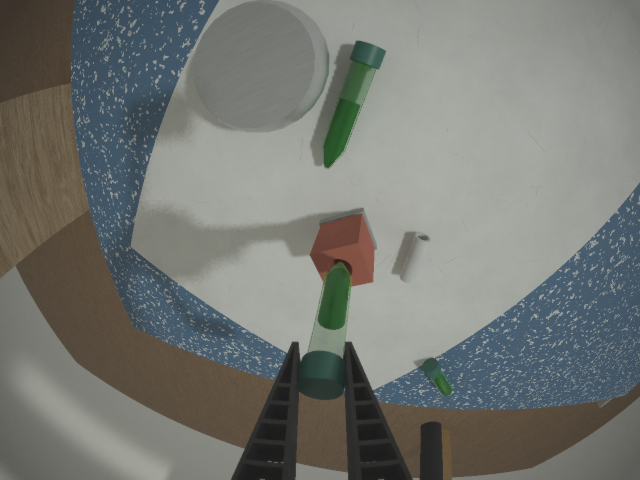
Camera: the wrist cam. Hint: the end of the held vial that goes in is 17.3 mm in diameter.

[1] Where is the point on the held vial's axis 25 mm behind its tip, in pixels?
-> x=336, y=288

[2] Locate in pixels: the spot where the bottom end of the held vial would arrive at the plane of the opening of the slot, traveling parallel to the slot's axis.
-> x=341, y=261

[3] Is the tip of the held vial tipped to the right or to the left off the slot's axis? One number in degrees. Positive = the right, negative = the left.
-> -2

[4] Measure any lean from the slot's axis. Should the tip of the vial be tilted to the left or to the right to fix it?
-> The tip should be tilted to the right.

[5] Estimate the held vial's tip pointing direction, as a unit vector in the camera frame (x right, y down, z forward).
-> [0.15, -0.50, 0.85]

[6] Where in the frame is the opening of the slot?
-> x=339, y=270

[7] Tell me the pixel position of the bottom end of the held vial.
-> x=340, y=264

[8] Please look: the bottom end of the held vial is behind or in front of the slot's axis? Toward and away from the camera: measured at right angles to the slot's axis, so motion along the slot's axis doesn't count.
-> in front

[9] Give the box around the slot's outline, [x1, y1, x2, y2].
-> [325, 259, 352, 280]

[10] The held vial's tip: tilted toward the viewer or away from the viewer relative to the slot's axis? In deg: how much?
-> 1° away
